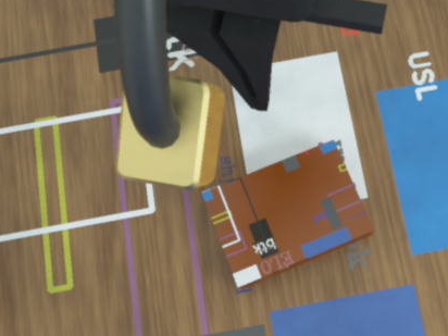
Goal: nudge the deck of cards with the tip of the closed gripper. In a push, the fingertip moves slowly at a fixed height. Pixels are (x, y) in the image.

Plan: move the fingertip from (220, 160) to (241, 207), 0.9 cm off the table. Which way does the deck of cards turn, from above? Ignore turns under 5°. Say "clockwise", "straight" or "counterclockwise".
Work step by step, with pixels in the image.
In the image, it goes mostly down.
The center of mass is at (288, 214).
The push's line passes left of the center of mass.
Pushing down, left of the center of mass, turns it counterclockwise.
Answer: counterclockwise
